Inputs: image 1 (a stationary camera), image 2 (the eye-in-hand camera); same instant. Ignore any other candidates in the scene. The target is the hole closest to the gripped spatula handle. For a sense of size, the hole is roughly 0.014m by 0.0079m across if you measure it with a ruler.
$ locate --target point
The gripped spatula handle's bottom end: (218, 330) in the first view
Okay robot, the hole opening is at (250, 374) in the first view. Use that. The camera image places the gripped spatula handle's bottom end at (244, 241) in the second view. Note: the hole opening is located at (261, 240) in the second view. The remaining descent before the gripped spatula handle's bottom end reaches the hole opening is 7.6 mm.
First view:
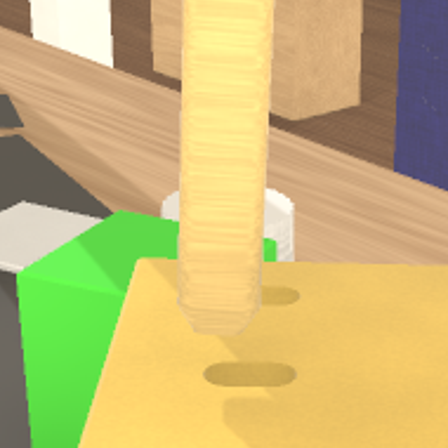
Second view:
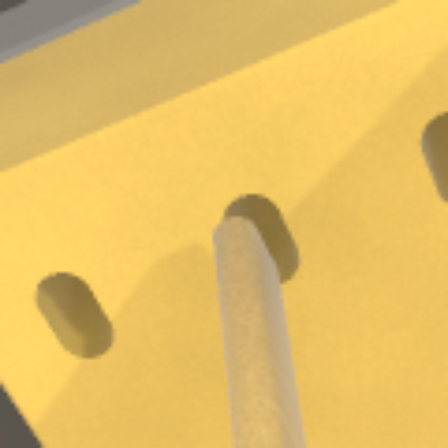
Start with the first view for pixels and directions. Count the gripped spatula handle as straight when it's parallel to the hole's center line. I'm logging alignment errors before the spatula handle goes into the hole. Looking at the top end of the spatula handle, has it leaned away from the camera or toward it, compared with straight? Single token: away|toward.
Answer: away

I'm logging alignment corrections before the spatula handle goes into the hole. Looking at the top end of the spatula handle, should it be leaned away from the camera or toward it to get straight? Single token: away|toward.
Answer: toward

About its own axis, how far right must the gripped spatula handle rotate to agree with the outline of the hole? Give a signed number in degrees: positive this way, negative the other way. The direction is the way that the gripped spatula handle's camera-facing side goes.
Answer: 0

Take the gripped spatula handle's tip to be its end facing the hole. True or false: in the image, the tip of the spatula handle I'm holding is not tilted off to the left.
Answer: False

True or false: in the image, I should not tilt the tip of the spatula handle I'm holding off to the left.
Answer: True

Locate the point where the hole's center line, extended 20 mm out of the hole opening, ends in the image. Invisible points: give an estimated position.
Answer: (249, 251)

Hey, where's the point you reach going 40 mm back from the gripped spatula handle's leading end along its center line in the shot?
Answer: (226, 61)

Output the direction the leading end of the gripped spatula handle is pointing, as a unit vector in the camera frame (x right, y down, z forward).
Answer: [-0.11, 0.90, 0.42]

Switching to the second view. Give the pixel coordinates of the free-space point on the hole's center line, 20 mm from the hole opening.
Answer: (266, 317)

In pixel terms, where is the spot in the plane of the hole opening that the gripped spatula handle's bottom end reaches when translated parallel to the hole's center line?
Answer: (243, 213)

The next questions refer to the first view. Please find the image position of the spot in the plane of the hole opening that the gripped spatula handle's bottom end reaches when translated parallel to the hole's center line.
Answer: (218, 375)

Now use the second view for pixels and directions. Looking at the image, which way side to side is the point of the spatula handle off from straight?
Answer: Left
